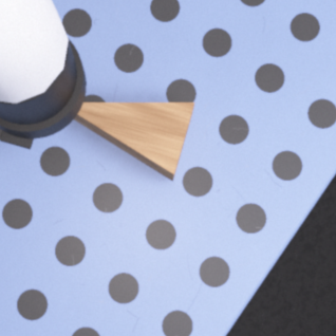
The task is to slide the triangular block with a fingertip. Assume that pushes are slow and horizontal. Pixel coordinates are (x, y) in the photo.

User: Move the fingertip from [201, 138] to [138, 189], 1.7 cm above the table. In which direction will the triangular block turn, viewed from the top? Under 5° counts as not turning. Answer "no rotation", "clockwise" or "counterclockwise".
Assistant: clockwise
